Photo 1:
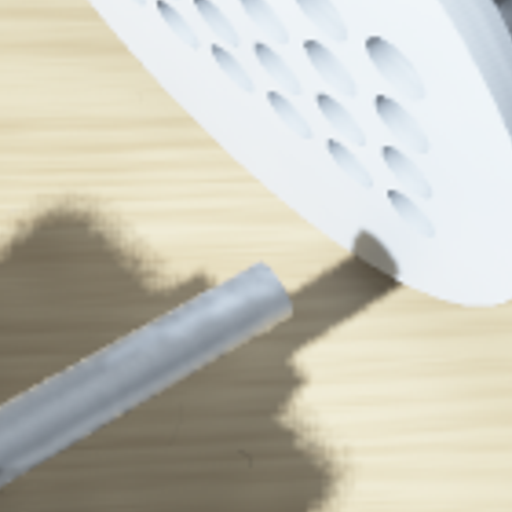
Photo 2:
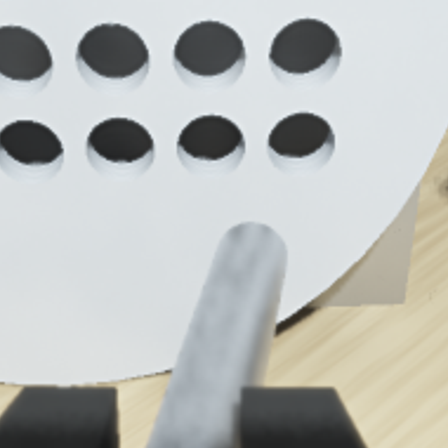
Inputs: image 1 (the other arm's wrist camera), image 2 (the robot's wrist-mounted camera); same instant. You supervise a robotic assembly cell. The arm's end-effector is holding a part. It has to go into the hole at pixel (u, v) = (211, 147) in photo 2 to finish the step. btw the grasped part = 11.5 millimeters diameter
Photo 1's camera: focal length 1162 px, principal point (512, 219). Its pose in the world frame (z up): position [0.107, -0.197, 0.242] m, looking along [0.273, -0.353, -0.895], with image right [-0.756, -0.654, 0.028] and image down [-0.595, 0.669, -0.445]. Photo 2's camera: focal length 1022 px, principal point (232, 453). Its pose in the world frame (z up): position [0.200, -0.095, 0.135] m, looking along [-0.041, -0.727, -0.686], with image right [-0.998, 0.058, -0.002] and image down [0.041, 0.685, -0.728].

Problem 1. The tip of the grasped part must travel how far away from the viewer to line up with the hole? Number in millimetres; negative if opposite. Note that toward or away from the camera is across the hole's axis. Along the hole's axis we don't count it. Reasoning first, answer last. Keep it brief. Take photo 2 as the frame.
Photo 2: tip at (252, 256), hole at (211, 147)
Photo 1: tip at (274, 289), hole at (349, 163)
Let g be the gap along the axis, d the offset away from photo 2's camera, and s the offset to the right in photo 2
s ≈ 4.7 mm
In photo 2 it looks 17.2 mm out along the axis: 0.45 g + 0.89 d - 0.03 s = 17.2
In photo 1 it looks 25.5 mm out along the axis: 0.96 g + 0.25 d - 0.15 s = 25.5
Solving: g = 25.6 mm, d = 6.5 mm
So: -6.5

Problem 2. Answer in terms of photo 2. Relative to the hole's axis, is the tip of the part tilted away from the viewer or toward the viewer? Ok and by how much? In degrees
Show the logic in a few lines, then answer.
If it were straight, the part would be seen about 33° from end-on
It's seen about 22° from end-on
Its back end leans 33 - 22 = 11° toward the viewer, so its tip points away from the viewer
So: 11° away

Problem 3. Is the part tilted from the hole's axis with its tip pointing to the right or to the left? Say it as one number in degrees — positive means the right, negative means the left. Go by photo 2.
9

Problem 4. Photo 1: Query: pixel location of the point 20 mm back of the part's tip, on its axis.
(176, 345)

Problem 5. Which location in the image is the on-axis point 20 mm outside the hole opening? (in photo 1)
(271, 236)

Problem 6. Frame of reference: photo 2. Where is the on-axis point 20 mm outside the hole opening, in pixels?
(216, 206)

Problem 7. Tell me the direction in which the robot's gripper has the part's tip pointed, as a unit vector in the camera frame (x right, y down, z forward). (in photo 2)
[0.12, -0.53, 0.84]

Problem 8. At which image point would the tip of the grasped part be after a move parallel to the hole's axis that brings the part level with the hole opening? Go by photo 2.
(241, 178)

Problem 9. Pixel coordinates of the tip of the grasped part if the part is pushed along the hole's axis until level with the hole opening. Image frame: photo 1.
(373, 195)
